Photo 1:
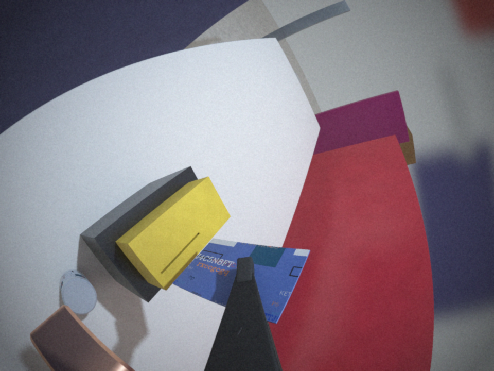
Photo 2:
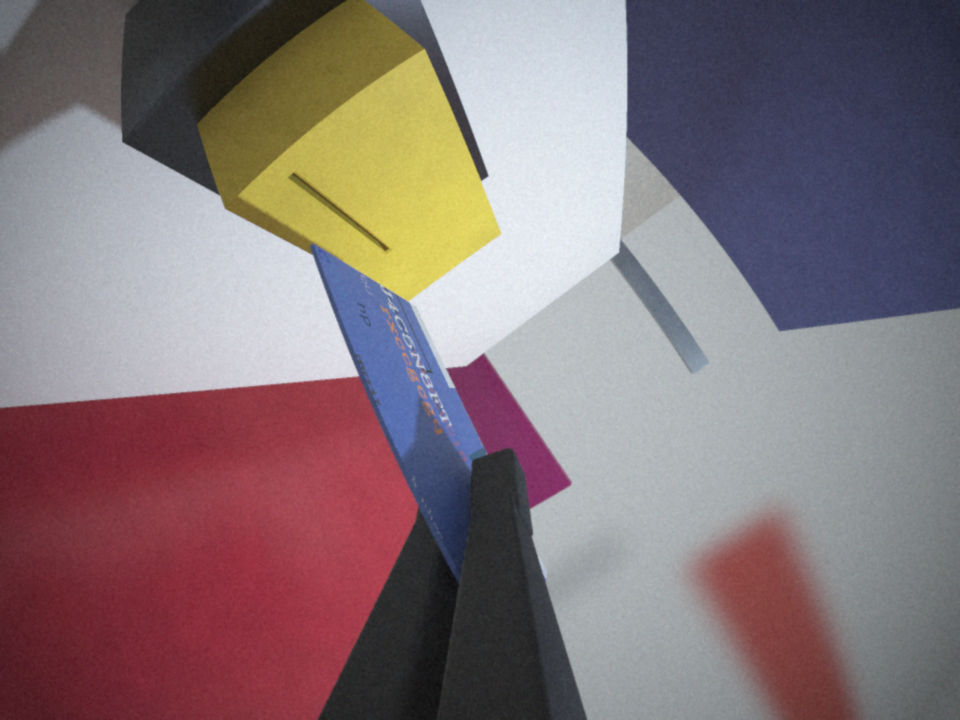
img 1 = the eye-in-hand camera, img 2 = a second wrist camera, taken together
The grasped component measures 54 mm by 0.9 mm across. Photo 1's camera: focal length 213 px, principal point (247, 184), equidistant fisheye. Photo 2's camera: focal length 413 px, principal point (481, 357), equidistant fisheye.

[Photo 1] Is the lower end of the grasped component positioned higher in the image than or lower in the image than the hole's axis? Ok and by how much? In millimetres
Lower, 5.0 mm

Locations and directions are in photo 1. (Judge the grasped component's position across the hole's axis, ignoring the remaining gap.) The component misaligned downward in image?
Yes

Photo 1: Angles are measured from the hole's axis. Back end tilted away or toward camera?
away

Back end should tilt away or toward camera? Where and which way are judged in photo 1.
toward

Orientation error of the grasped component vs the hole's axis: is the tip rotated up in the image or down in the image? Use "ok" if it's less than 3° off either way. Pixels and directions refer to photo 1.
Up

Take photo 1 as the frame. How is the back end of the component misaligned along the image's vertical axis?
Tilted down

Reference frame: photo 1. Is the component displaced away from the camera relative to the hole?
No

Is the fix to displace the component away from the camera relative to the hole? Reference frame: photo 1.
Yes
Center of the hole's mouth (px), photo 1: (181, 252)
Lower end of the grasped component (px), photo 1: (193, 259)
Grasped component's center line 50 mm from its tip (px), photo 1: (244, 273)
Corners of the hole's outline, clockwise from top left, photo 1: (198, 233), (199, 234), (162, 273), (161, 272)
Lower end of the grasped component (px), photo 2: (375, 282)
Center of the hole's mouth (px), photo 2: (349, 221)
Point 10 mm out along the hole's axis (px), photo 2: (365, 247)
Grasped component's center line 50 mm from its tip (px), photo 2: (467, 481)
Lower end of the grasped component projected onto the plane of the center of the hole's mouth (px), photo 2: (335, 216)
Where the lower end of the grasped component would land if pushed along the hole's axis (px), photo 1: (178, 257)

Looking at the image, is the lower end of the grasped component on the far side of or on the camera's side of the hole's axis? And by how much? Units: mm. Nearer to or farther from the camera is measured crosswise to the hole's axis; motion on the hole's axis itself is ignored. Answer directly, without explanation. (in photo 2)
Camera's side, 5.0 mm

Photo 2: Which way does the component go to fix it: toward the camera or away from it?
Away from the camera, 5.0 mm.
